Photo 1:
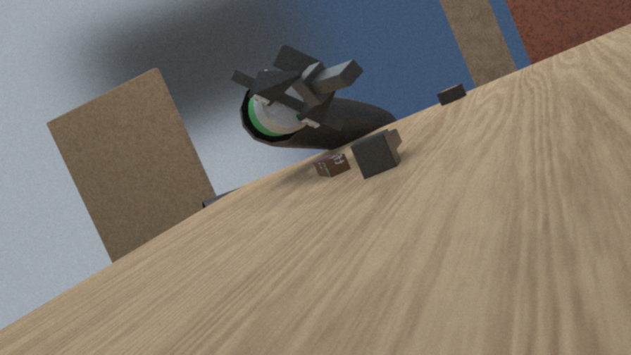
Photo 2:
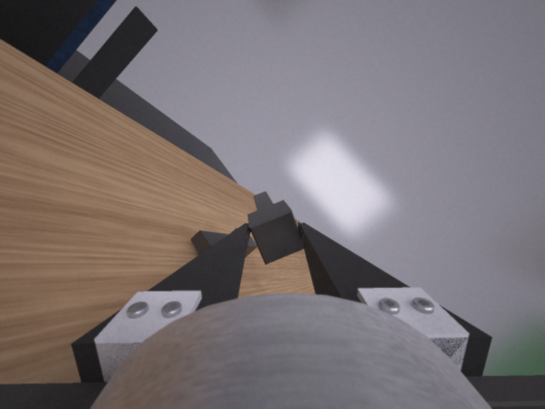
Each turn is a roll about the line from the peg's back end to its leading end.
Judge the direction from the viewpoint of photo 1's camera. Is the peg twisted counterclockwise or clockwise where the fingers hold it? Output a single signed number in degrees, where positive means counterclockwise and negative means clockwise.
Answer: -20
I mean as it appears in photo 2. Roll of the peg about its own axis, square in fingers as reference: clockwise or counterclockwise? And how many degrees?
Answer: counterclockwise, 20°
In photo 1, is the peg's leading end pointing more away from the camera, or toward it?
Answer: toward
